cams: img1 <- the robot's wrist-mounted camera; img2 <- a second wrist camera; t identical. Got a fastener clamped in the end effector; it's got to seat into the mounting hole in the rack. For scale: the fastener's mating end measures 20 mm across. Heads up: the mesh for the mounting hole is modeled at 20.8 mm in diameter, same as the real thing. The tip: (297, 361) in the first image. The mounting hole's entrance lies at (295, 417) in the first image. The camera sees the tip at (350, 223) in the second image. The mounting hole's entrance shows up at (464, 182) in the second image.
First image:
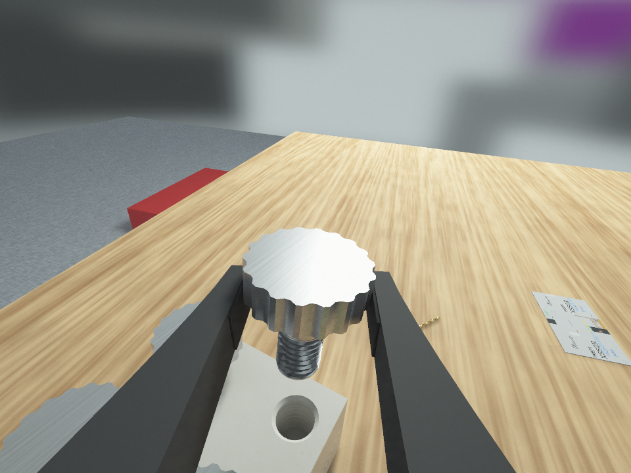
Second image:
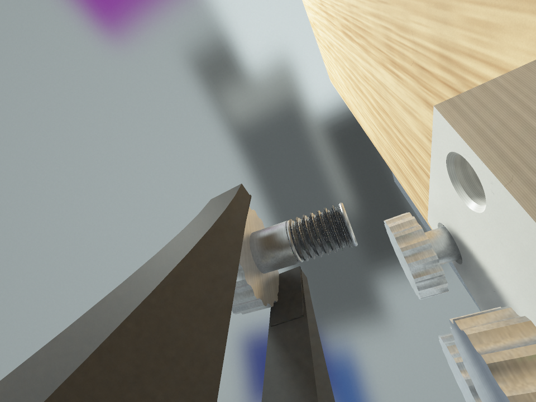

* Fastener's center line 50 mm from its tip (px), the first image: (308, 274)
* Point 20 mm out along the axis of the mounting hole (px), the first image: (296, 394)
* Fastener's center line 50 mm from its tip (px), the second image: (244, 257)
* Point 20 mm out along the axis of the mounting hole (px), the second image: (409, 202)
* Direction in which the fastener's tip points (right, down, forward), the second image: [0.91, -0.33, -0.25]
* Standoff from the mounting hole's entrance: 44.2 mm
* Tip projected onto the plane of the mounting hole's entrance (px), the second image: (463, 181)
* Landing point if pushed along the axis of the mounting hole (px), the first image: (295, 416)
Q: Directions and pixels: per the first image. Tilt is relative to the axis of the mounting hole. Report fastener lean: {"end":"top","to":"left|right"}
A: {"end":"top","to":"right"}
